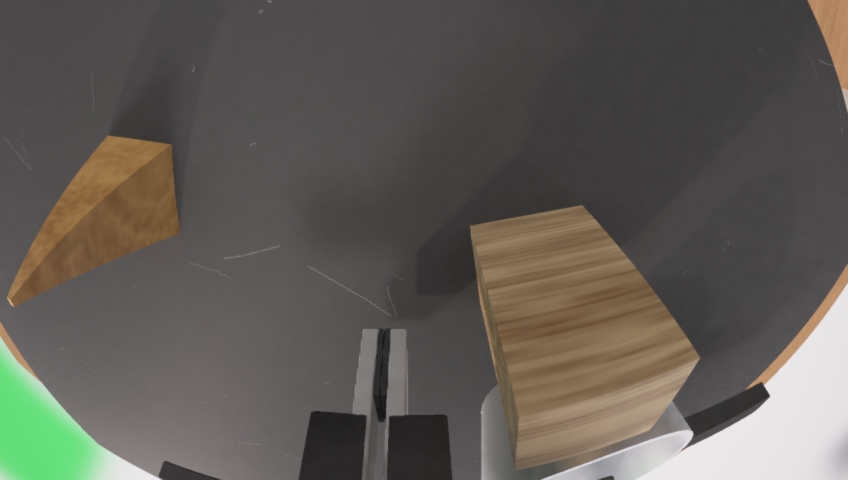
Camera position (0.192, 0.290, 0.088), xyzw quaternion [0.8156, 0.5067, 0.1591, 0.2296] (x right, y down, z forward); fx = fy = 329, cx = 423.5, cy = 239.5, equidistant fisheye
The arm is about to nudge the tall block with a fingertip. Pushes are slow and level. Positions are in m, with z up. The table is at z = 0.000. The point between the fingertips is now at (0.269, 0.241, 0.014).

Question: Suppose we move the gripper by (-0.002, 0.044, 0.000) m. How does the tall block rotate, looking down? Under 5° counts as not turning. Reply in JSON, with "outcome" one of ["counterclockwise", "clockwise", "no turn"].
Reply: {"outcome": "no turn"}
